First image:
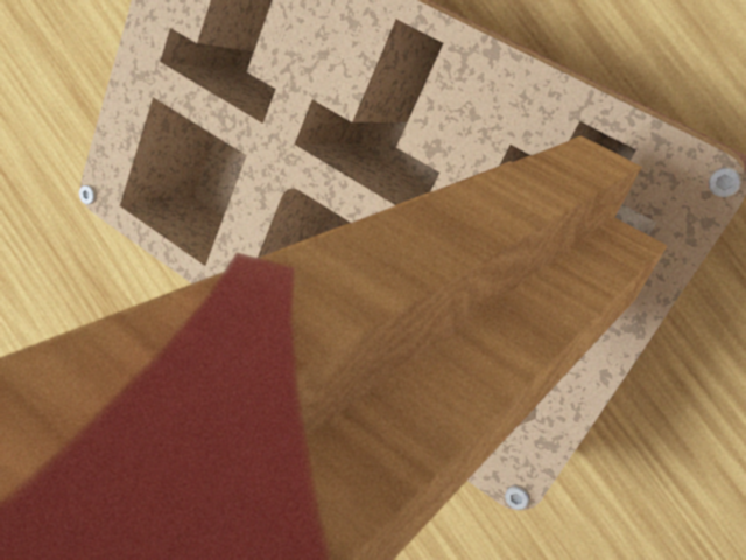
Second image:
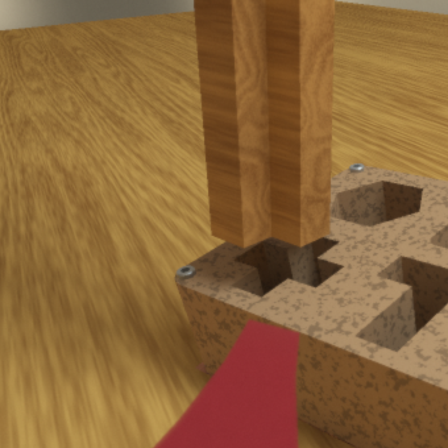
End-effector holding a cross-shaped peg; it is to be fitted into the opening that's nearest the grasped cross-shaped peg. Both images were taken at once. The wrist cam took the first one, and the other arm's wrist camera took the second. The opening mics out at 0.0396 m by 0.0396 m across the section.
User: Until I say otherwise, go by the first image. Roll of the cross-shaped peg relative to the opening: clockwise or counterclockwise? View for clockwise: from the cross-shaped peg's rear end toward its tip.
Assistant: Counterclockwise
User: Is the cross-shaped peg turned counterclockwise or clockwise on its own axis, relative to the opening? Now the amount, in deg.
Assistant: 2° counterclockwise
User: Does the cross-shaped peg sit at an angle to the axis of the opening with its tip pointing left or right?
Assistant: Right
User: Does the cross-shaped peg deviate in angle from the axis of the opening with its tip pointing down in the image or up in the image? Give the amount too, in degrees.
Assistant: 7° up
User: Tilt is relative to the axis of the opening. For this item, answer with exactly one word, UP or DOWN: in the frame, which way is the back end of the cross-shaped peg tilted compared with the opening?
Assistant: DOWN
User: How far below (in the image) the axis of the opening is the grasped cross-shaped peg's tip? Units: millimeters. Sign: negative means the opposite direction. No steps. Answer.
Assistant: 3.1
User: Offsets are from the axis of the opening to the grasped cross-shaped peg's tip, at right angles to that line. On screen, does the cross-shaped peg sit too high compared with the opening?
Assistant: No
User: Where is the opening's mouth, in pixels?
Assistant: (565, 209)
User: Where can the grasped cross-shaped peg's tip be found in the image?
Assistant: (571, 229)
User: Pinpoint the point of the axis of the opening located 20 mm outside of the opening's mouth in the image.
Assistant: (546, 217)
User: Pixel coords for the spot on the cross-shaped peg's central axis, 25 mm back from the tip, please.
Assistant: (526, 258)
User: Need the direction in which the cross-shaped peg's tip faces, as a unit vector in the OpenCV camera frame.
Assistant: [0.57, -0.29, 0.77]
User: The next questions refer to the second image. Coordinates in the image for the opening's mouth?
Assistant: (287, 262)
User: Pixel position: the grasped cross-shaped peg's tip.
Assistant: (270, 224)
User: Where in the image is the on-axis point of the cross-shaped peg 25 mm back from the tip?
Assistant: (268, 151)
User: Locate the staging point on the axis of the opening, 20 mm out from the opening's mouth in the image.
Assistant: (275, 210)
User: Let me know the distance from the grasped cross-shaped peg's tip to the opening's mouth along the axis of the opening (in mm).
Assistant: 13.3
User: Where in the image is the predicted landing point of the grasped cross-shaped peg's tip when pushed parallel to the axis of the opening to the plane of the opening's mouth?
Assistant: (278, 258)
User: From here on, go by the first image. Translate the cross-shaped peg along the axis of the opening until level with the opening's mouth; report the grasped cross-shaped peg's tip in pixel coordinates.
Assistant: (582, 222)
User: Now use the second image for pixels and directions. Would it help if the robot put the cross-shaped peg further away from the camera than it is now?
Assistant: No
